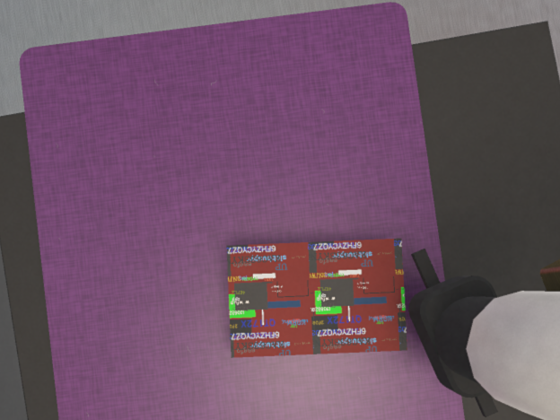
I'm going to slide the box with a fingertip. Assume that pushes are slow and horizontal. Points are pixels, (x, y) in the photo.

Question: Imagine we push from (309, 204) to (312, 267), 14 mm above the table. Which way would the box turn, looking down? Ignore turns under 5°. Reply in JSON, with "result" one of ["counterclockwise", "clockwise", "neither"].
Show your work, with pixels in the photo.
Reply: In the photo, it goes mostly down.
The center of mass is at (314, 297).
The push's line passes through the center of mass.
Pushing down, through the center of mass, slides it with almost no turn.
Answer: {"result": "neither"}
